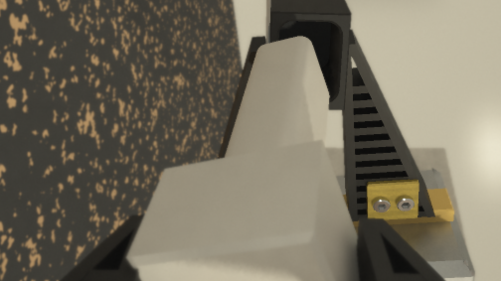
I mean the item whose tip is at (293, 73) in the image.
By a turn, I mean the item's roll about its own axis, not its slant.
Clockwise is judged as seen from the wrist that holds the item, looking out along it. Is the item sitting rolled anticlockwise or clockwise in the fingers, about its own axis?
anticlockwise

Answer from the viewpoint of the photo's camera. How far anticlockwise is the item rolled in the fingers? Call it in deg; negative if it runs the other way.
20

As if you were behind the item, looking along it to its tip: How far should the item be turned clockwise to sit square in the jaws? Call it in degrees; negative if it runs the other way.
20

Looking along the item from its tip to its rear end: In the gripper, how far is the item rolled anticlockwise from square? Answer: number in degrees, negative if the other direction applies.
-20
